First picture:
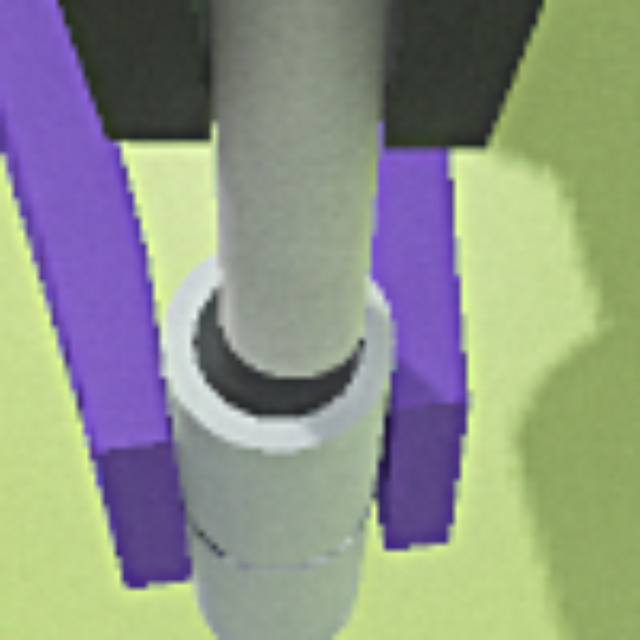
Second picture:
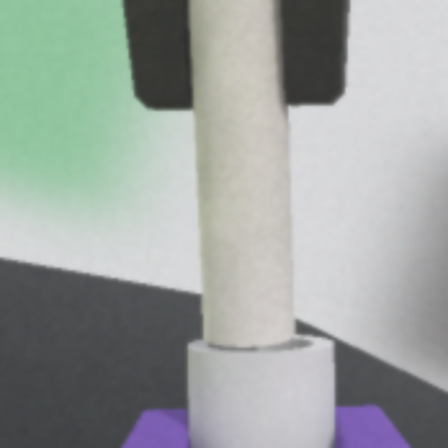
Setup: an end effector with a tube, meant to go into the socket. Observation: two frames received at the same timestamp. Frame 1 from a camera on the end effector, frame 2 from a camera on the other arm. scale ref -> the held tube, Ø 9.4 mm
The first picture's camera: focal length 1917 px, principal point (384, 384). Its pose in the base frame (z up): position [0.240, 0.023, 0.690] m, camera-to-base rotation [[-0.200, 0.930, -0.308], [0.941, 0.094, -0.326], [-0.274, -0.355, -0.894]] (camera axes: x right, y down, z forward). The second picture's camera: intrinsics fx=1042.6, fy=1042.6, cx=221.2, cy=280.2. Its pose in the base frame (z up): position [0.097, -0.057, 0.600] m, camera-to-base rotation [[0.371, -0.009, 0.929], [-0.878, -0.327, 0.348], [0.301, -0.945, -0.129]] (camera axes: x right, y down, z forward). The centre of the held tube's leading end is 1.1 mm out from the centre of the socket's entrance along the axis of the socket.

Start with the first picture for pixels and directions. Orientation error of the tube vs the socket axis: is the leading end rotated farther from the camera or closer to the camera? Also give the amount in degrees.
7 degrees closer
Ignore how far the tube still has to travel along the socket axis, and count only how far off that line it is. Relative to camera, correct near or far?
Near
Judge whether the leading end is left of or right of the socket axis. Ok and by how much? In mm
0.9 mm right
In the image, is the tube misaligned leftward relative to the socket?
No
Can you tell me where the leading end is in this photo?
(293, 315)
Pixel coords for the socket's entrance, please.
(278, 340)
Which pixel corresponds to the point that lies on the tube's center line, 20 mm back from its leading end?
(297, 133)
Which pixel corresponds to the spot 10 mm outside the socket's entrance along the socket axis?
(279, 276)
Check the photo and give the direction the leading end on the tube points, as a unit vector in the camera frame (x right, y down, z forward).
[-0.05, 0.48, 0.88]
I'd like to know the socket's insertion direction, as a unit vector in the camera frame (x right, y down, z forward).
[-0.05, 0.37, 0.93]
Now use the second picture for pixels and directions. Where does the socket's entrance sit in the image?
(260, 343)
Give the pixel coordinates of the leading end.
(249, 335)
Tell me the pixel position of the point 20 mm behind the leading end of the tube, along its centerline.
(242, 140)
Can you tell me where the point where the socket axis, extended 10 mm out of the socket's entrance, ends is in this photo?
(258, 248)
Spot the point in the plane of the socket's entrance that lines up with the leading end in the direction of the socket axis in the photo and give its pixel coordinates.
(249, 345)
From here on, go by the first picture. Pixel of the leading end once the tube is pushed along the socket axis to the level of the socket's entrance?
(293, 321)
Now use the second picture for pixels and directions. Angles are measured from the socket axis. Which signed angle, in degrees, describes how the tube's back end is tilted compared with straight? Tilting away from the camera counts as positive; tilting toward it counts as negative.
-7°
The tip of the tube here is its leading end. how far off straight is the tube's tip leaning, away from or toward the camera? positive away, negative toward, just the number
+7°
